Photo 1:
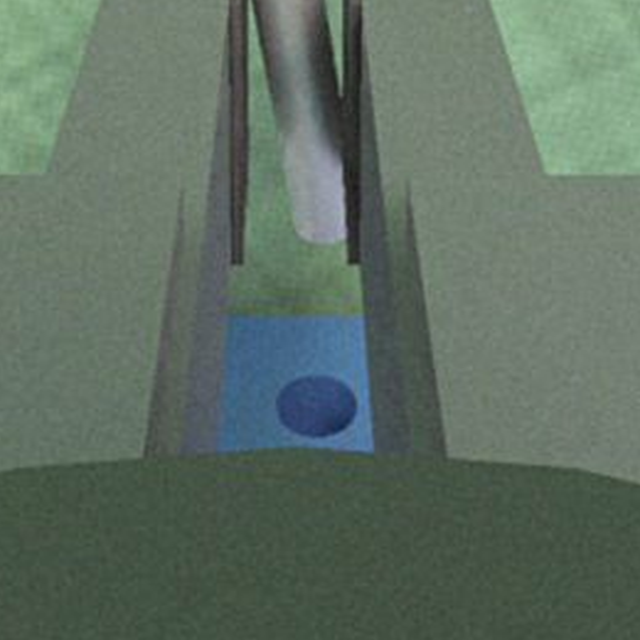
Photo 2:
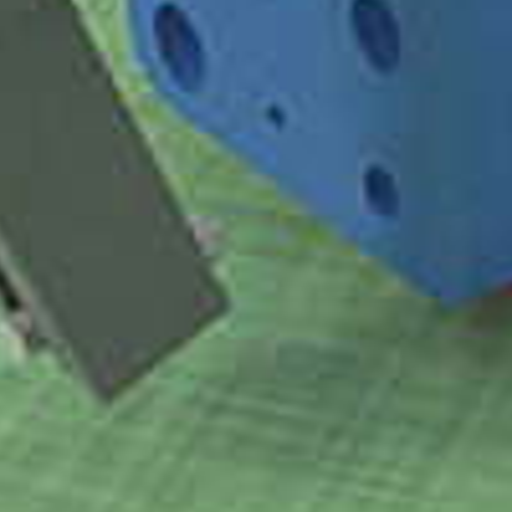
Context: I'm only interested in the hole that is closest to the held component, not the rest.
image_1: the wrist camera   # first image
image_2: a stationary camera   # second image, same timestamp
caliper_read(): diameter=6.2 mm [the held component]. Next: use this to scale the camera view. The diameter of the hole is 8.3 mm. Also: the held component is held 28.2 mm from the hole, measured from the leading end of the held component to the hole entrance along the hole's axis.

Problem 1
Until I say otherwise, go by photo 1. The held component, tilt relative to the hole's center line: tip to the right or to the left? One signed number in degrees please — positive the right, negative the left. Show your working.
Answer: Tip at [327, 219]
20 mm back along its center line: [297, 49]
If it were straight, that would be at [329, 48]
The difference has a component of 32.7 px to the left
At about 11.64 px/mm, that's 32.7 / 11.64 = 2.8 mm
Its tail end leans asin(2.8 / 20) = 8° that way, so its tip points to the right
So: 8
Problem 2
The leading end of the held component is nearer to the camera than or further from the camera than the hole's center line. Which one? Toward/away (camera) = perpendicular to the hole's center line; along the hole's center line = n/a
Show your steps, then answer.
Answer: Photo 1: tip at [327, 219], hole at [316, 405]
Photo 2: tip at [211, 238], hole at [381, 193]
Let g be the gap along the axis, d the offset away from photo 1's camera, and s the offset to the right in photo 1
s ≈ 0.9 mm
In photo 1 it looks 16.6 mm out along the axis: 0.66 g + 0.75 d = 16.6
In photo 2 it looks -2.6 mm across the axis (down is positive): 0.78 d - 0.62 s = -2.6
Solving: g = 28.1 mm, d = -2.6 mm
So: Nearer
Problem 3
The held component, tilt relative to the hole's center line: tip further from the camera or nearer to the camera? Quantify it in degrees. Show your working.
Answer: If it were straight, the held component would be seen about 47° from end-on
It's seen about 47° from end-on
Its tail end leans 47 - 47 = 0°
So: 0°
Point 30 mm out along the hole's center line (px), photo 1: [318, 184]
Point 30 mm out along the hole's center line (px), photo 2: [205, 262]
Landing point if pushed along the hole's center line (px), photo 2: [377, 174]
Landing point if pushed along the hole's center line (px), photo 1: [325, 426]
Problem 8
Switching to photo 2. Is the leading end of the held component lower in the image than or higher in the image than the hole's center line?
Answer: Higher
